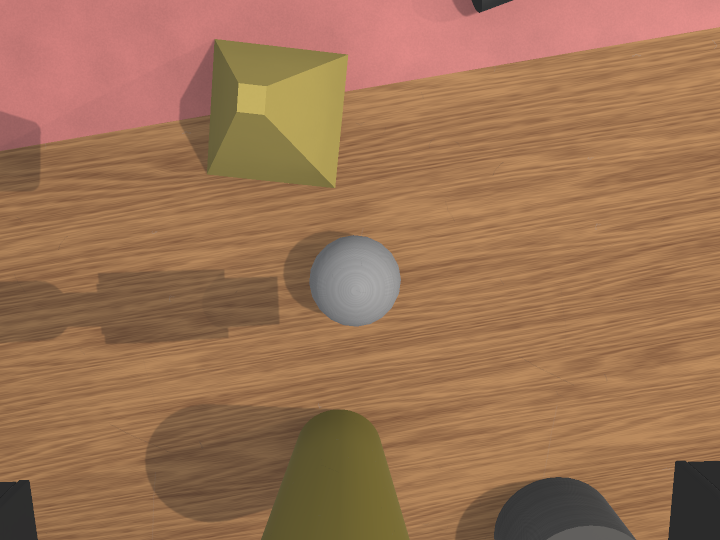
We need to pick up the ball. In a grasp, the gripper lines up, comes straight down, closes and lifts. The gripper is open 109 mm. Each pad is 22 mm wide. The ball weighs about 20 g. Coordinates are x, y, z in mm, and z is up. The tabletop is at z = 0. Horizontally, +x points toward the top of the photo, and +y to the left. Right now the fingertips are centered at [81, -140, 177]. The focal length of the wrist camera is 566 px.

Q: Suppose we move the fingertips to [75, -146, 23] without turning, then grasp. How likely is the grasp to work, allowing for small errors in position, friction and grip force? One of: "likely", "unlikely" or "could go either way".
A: could go either way

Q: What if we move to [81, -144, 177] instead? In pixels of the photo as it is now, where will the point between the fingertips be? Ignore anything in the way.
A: [376, 522]

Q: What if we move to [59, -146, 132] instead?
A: [373, 493]
